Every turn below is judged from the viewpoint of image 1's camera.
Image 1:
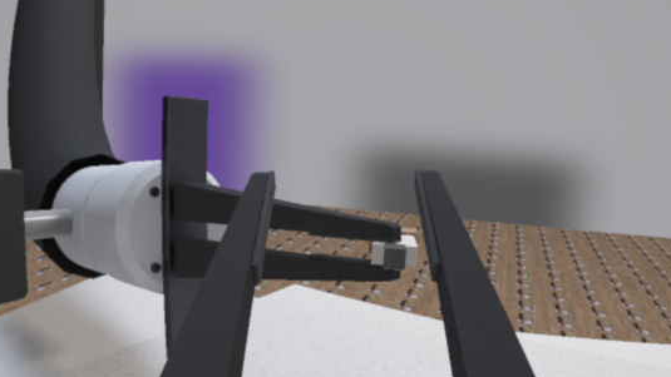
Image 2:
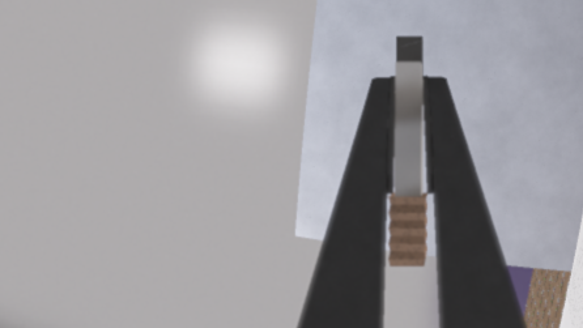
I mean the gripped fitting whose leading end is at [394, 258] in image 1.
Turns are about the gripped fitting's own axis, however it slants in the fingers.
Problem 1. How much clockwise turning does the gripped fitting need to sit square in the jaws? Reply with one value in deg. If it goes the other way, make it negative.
-3
